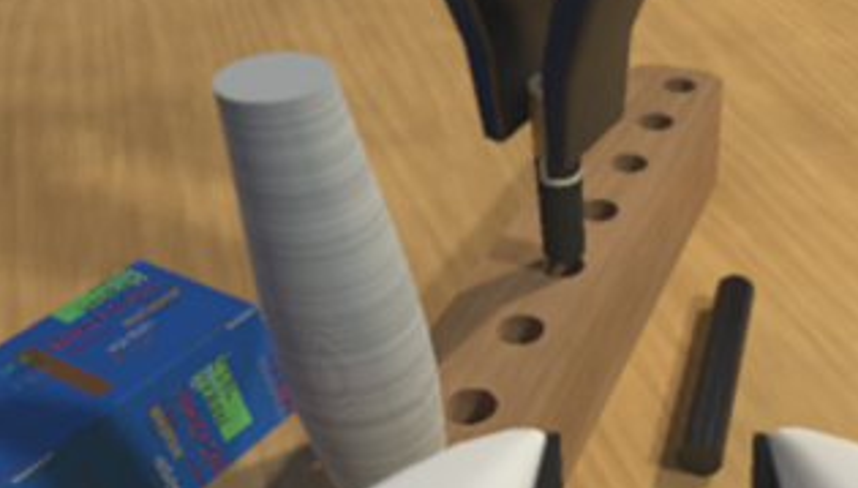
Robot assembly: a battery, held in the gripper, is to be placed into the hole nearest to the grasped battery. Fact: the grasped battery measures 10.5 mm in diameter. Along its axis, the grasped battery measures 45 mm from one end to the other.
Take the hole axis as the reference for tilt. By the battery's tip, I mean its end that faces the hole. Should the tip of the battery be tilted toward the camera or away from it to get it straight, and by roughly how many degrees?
Toward the camera, 8.0°
